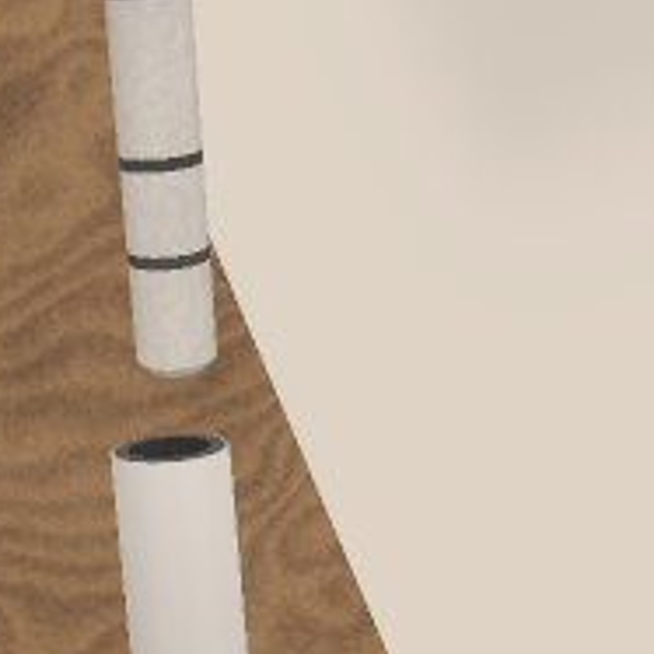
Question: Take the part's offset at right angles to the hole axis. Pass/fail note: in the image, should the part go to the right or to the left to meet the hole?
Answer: To the left

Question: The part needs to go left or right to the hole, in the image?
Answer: Left

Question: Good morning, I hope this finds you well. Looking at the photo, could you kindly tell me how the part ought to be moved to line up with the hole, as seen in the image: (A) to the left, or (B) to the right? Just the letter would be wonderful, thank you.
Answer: A

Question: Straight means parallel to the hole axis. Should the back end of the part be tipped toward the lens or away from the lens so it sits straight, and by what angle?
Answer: Away from the lens, 10.1°

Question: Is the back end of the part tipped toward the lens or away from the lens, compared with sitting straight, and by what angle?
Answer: Toward the lens, 10.1°
